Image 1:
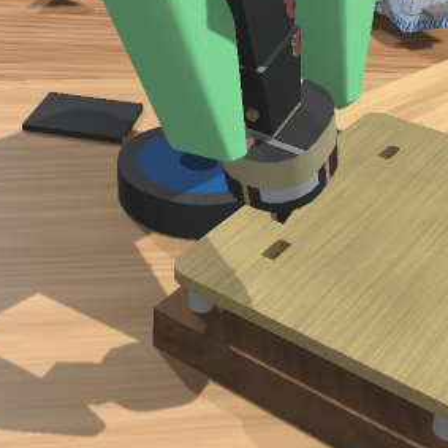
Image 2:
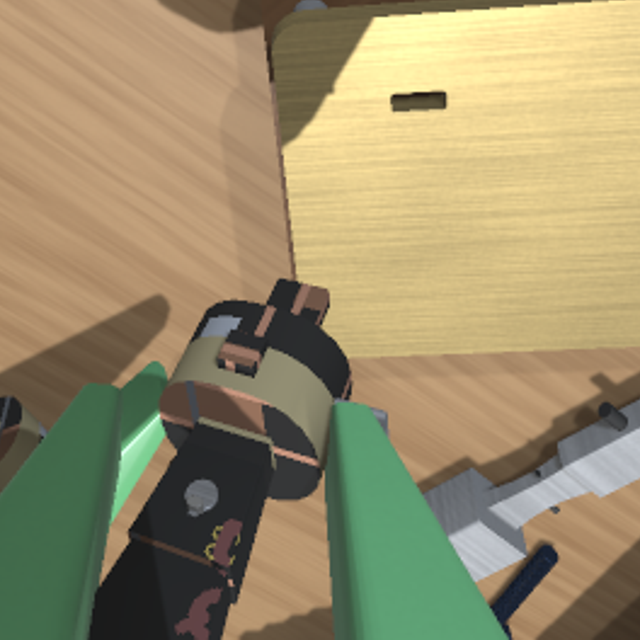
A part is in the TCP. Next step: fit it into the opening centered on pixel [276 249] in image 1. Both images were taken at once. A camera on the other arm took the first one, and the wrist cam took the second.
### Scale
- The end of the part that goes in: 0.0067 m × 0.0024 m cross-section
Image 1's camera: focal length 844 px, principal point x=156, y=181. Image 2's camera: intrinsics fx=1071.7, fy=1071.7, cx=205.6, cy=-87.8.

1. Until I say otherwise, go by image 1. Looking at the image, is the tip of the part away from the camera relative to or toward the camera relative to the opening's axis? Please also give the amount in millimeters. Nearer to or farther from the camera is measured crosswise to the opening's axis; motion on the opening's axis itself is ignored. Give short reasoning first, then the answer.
Image 1: tip at x=287, y=208, opening at x=276, y=249
Image 2: tip at x=304, y=289, opening at x=418, y=101
Let g be the gap along the axis, d the offset away from image 1's camera, and s the offset to the right in image 1
s ≈ 1.1 mm
In image 1 it looks 7.0 mm out along the axis: 0.82 g + 0.58 d = 7.0
In image 2 it looks -18.0 mm across the axis (right is positive): 0.94 d + 0.35 s = -18.0
Solving: g = 22.4 mm, d = -19.6 mm
=> toward, 19.6 mm
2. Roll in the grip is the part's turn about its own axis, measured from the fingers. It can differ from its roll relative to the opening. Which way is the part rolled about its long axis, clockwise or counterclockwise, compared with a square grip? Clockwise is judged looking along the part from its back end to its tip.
counterclockwise
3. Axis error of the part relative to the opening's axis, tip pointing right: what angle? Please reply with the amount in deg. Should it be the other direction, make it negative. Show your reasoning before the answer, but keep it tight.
Tip at x=287, y=208
30 mm back along its center line: x=268, y=76
If it were straight, that would be at x=306, y=42
The difference has a component of 33.7 px left
At about 6.81 px/mm, that's 33.7 / 6.81 = 4.9 mm
Its back end leans asin(4.9 / 30) = 9° that way, so its tip points right
=> 9
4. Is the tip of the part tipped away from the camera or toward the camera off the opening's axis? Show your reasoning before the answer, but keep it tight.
If it were straight, the part would be seen about 58° from end-on
It's seen about 40° from end-on
Its back end leans 58 - 40 = 18° toward the camera, so its tip points away from the camera
=> away
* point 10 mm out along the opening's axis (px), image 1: x=281, y=207
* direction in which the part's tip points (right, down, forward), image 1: [0.20, 0.66, 0.72]
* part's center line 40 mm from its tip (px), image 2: x=163, y=607
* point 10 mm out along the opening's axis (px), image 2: x=428, y=150
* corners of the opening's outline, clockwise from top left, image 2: x=391, y=94, x=446, y=91, x=446, y=109, x=392, y=112
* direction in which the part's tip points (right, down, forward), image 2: [0.40, -0.46, 0.79]
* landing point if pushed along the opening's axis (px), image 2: x=300, y=167
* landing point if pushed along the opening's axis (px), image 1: x=275, y=311
